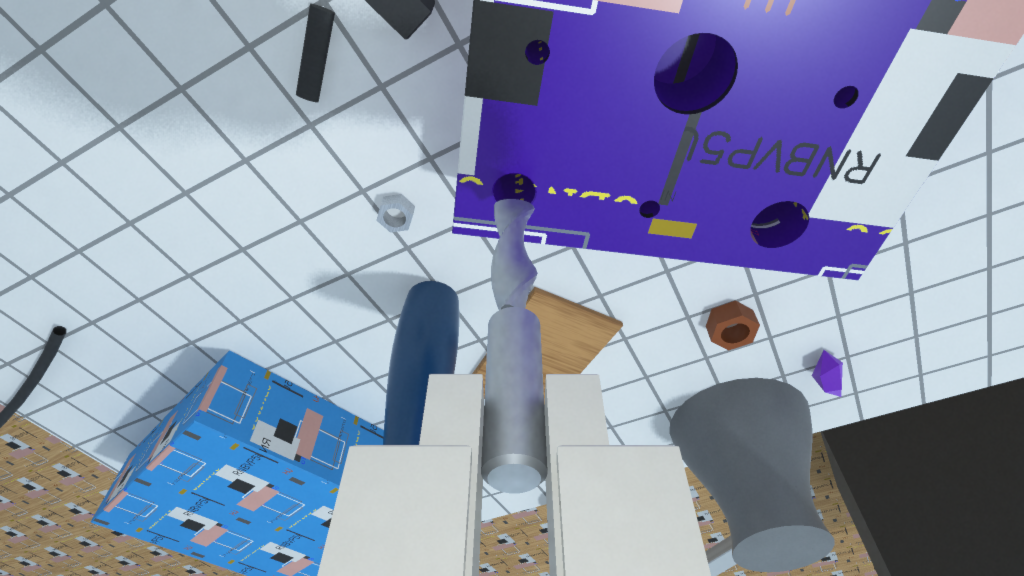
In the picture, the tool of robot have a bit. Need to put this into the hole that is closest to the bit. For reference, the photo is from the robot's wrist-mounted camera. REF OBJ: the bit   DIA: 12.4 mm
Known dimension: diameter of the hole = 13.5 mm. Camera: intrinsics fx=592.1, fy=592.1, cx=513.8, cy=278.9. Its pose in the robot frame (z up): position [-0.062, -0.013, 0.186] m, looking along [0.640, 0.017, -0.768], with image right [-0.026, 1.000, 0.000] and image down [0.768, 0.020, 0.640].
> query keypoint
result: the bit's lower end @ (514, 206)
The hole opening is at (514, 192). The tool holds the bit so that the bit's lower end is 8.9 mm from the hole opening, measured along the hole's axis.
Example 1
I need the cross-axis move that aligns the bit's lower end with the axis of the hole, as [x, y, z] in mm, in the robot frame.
[0.4, 0.0, 0.0]
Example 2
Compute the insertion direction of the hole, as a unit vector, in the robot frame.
[0.00, 0.00, -1.00]
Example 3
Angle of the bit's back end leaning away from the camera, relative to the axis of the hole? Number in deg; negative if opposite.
0
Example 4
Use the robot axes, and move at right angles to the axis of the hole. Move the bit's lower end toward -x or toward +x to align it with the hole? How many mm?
0 mm
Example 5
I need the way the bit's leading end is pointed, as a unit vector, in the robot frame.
[0.00, 0.00, -1.00]
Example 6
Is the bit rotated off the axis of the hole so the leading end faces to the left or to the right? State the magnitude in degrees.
0°
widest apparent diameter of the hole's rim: 42 px
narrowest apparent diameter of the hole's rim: 36 px
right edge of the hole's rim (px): (535, 192)
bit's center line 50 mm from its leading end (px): (514, 319)
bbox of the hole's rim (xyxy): [493, 174, 535, 210]
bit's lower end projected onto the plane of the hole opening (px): (514, 191)
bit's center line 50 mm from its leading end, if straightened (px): (514, 320)
